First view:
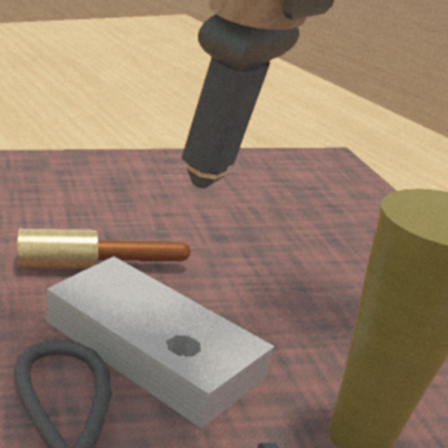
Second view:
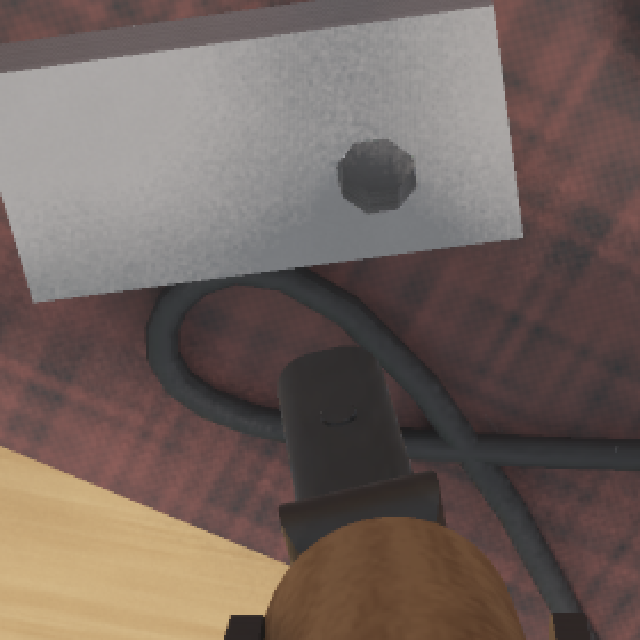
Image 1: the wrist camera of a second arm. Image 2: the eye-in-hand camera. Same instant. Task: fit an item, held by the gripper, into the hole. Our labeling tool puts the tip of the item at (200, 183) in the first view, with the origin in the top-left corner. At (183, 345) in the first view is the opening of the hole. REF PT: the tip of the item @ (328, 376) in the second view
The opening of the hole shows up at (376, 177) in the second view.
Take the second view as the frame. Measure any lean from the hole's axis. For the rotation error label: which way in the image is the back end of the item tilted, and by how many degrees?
Right, 9°
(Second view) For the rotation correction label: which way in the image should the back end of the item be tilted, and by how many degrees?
Left, 9°
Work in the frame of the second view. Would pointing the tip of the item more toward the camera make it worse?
No
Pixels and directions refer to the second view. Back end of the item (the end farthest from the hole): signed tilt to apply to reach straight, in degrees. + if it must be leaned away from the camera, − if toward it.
2°
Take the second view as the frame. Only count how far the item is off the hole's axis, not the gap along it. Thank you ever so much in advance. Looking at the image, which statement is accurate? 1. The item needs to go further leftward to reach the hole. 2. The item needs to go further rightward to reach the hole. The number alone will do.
2
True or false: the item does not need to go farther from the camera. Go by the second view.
True
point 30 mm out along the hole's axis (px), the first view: (197, 271)
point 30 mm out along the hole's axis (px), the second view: (371, 264)
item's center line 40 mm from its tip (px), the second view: (375, 579)
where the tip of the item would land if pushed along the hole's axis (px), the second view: (348, 180)
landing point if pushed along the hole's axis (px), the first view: (174, 339)
